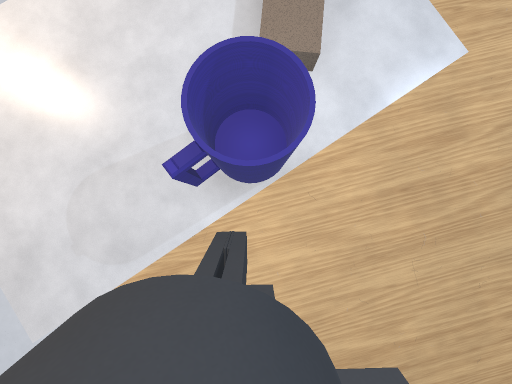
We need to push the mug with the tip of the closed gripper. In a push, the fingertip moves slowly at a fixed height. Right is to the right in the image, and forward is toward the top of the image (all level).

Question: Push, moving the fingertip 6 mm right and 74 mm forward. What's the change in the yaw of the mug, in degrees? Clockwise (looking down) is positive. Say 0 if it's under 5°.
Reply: 0
